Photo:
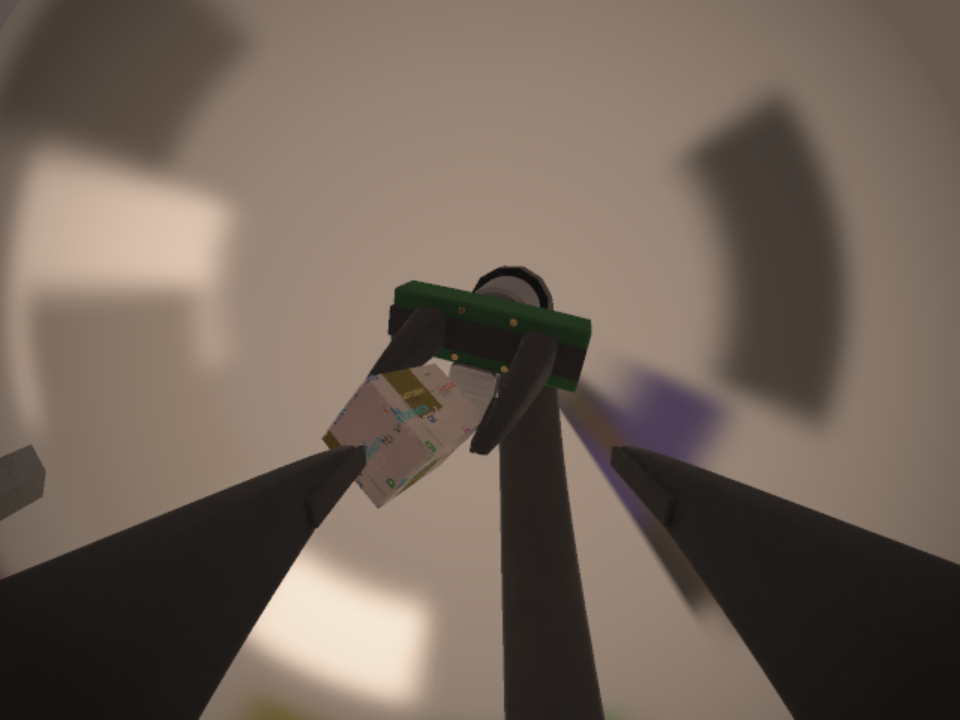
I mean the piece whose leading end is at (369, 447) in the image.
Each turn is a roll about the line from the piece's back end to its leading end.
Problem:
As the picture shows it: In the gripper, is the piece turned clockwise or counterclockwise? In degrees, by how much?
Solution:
31 deg clockwise
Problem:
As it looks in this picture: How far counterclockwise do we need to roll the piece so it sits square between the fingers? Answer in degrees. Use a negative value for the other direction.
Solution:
31
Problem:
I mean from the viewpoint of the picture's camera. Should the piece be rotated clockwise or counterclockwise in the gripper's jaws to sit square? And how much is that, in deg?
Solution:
31 deg counterclockwise
